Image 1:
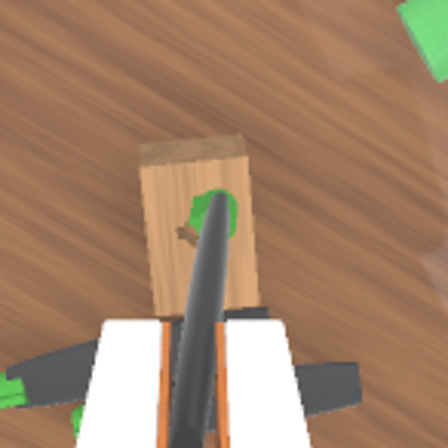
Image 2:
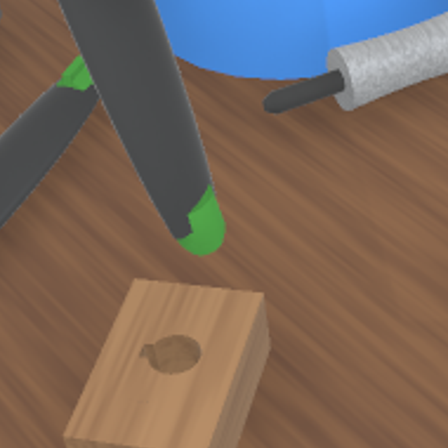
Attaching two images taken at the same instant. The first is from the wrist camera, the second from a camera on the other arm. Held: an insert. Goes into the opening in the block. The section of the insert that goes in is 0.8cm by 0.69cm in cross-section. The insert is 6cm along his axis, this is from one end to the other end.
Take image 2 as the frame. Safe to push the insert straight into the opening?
Not yet. Swing the insert's tail end 10° to the right, pivoting on its tip. Twist it 15° anticlockwise, as seen from its tail end. Move the insert 7.4 mm to the left and 8.9 mm toward the viewer. Then guide it straight in.
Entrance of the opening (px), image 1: (203, 230)
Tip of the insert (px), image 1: (218, 201)
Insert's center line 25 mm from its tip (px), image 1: (207, 285)
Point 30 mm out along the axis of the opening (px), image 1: (214, 318)
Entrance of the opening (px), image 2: (174, 354)
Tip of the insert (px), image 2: (205, 242)
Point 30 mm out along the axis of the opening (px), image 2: (134, 177)
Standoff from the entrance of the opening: 11.1 mm
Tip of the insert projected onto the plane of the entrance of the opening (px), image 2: (216, 302)
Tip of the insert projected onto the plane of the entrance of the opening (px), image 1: (214, 174)
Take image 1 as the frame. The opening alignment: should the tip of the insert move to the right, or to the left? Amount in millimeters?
3.6 mm left
